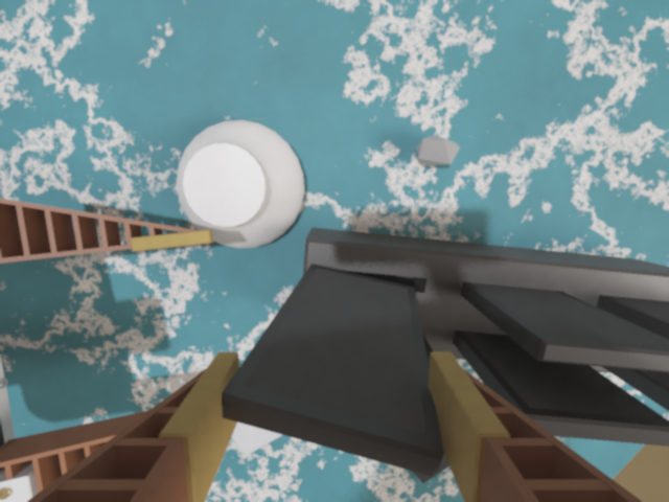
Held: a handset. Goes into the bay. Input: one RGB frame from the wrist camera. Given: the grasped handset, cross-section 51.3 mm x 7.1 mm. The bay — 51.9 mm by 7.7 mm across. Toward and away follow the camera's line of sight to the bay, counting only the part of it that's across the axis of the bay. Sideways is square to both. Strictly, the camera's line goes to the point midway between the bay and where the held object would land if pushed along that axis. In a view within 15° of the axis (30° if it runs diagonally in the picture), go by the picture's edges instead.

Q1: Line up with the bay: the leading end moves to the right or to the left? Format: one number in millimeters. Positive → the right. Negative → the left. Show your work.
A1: Leading end at (360, 281), bay at (374, 280)
Gap along the axis ≈ 3.6 mm
Pushed straight in, it lands at (360, 279)
Its miss has a component of 13.2 px to the left
Scale that way ≈ 1.99 px/mm
Offset = 13.2 / 1.99 = 6.6 mm
Final answer: 6.6
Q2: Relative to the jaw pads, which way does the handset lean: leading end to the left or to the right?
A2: right
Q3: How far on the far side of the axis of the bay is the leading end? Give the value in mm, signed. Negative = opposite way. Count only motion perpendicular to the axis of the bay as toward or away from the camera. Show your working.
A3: Leading end at (360, 281), bay at (374, 280)
Gap along the axis ≈ 3.6 mm
Pushed straight in, it lands at (360, 279)
Its miss has a component of 6.3 px nearer to the camera
Scale that way ≈ 1.92 px/mm
Offset = 6.3 / 1.92 = 3.3 mm
Final answer: -3.3
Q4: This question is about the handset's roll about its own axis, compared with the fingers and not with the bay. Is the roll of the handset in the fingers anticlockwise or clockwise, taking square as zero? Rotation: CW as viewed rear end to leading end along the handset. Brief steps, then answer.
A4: Across its leading end, its midline runs from (312, 270) to (410, 292)
Square in the fingers, that would run from (312, 278) to (411, 283)
So it's rolled about 11° clockwise
Final answer: clockwise
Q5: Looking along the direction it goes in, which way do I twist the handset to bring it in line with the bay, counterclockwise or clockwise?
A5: Twist it 6° counterclockwise.
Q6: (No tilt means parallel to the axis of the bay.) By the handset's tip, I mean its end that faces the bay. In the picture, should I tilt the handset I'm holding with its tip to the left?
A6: Yes
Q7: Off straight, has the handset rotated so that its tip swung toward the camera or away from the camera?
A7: Toward the camera
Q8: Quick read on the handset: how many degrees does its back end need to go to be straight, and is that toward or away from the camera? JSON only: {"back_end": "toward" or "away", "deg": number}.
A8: {"back_end": "toward", "deg": 2}
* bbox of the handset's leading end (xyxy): [312, 265, 411, 297]
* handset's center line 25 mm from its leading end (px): (356, 302)
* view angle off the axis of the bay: 16 degrees
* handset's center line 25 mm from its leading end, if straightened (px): (365, 296)
